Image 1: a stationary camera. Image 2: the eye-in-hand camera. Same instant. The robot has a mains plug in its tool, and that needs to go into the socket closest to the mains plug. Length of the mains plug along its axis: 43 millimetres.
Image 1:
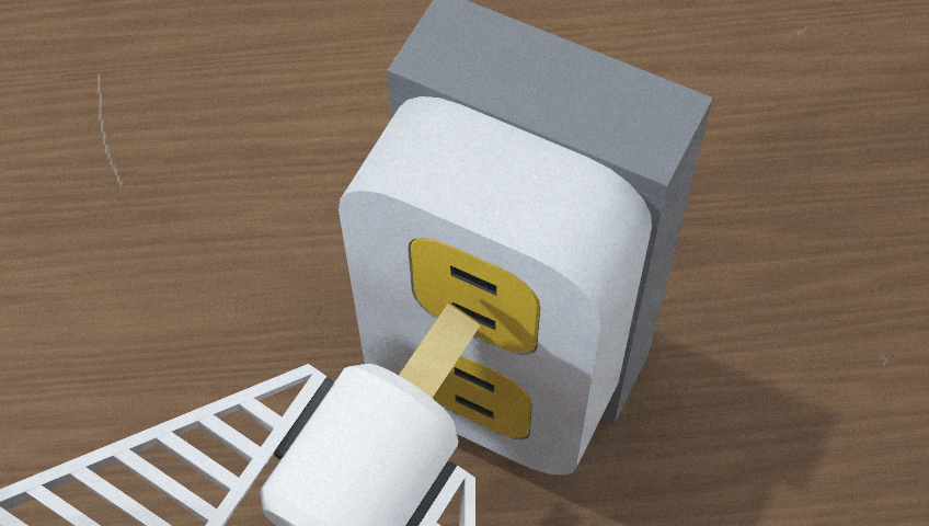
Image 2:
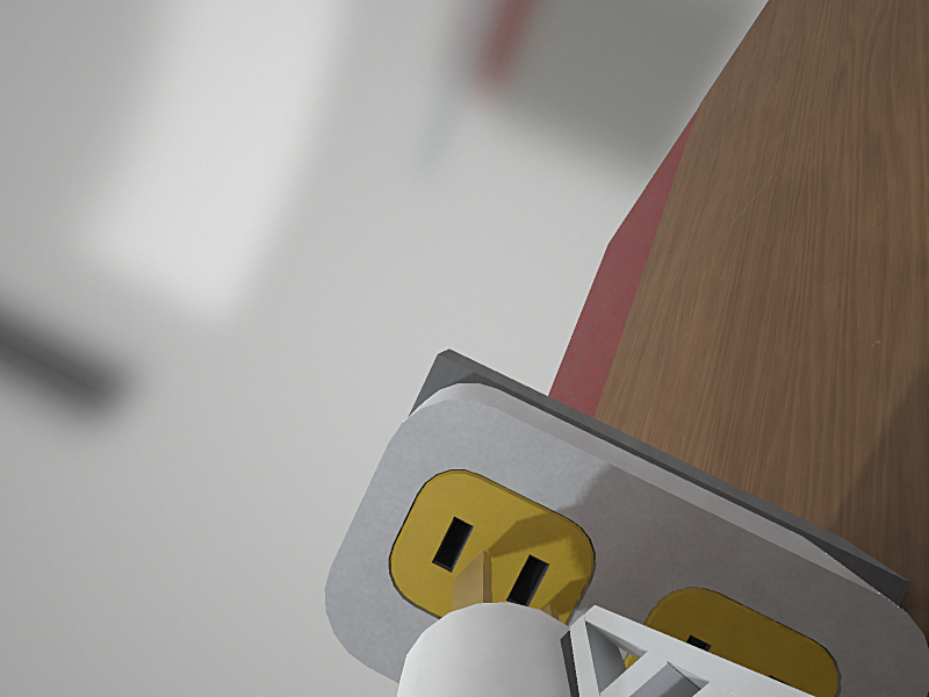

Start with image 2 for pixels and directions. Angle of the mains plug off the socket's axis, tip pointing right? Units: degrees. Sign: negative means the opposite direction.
-3
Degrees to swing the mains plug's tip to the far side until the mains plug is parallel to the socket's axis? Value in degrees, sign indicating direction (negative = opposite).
7
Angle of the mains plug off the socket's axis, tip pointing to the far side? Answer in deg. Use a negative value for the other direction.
-7
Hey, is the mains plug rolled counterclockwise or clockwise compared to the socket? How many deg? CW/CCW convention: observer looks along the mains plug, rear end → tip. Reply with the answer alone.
clockwise, 16°
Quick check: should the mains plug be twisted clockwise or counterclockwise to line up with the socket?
counterclockwise
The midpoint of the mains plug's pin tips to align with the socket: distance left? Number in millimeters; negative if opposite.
3
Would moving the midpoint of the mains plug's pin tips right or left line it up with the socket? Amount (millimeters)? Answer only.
left, 3 mm
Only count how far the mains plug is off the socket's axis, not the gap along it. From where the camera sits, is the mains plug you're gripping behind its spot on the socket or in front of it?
Behind
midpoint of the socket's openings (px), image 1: (473, 298)
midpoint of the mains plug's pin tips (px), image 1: (457, 321)
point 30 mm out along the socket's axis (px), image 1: (386, 453)
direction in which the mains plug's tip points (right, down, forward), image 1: [0.54, -0.79, 0.31]
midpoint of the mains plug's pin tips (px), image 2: (505, 592)
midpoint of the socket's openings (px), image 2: (490, 563)
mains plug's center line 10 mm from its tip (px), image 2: (509, 646)
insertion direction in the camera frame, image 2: [0.09, -0.06, 0.99]
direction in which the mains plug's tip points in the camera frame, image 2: [0.04, -0.19, 0.98]
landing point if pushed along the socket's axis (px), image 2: (506, 579)
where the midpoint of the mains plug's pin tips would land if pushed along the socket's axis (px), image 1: (467, 304)
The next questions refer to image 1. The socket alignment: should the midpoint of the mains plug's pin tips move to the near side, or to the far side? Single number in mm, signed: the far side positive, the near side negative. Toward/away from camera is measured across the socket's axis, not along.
-3
